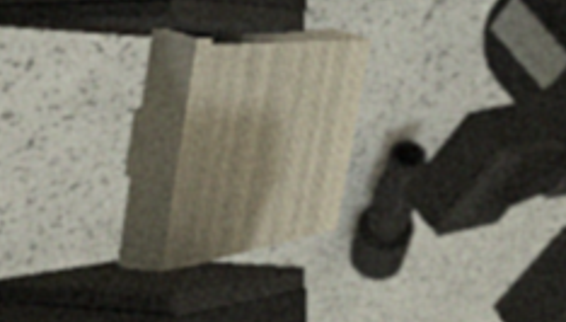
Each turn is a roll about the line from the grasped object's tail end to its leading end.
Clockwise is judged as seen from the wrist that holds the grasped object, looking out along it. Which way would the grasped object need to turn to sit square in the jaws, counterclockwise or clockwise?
counterclockwise

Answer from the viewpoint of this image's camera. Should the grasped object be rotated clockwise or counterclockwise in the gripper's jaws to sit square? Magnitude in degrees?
16 deg counterclockwise

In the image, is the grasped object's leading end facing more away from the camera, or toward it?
away
